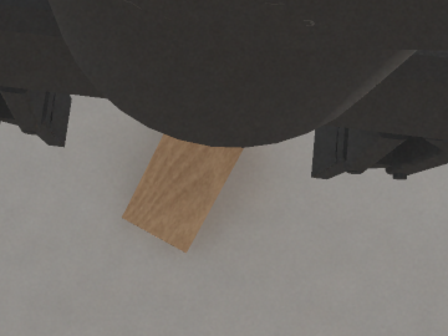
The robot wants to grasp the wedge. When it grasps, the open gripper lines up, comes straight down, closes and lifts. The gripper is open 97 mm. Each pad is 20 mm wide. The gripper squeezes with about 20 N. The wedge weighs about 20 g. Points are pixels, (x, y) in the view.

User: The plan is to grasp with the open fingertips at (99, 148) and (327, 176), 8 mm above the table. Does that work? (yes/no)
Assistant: yes
